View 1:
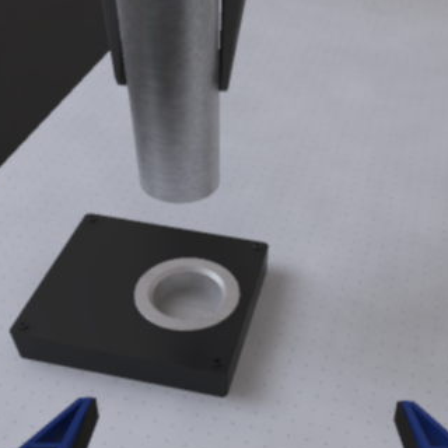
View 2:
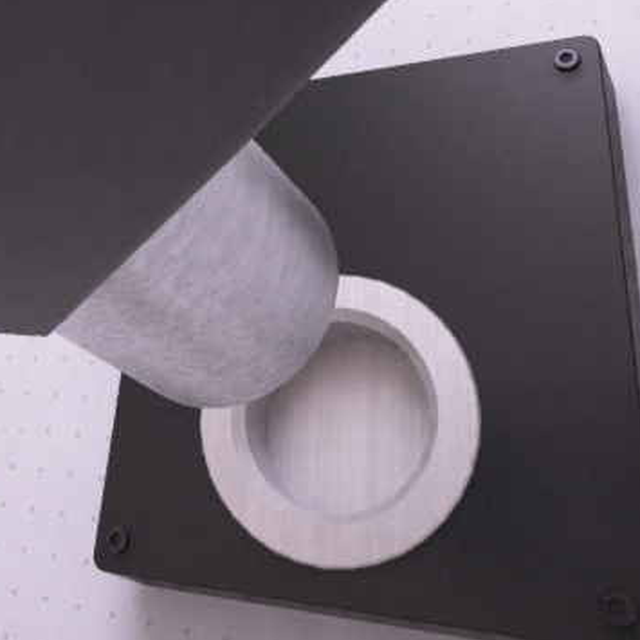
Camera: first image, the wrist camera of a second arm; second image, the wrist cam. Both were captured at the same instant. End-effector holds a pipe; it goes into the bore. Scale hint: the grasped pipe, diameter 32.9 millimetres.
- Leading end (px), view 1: (179, 179)
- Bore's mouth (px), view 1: (187, 291)
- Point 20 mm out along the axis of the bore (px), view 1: (184, 258)
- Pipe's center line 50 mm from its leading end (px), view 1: (171, 46)
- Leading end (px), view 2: (220, 284)
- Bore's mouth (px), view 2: (328, 410)
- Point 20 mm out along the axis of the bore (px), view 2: (282, 375)
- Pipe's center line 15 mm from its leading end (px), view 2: (166, 241)
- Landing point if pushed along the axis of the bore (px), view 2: (361, 402)
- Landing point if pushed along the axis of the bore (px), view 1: (187, 283)
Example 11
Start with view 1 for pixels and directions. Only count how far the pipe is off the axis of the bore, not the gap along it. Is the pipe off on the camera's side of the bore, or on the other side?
the other side
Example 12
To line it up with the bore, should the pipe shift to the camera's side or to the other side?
the camera's side
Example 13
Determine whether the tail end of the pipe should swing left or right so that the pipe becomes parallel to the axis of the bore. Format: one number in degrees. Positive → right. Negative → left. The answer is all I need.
0
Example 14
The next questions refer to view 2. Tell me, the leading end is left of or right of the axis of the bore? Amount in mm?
Right, 6.2 mm
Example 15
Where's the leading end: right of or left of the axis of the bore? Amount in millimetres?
Right, 6.2 mm
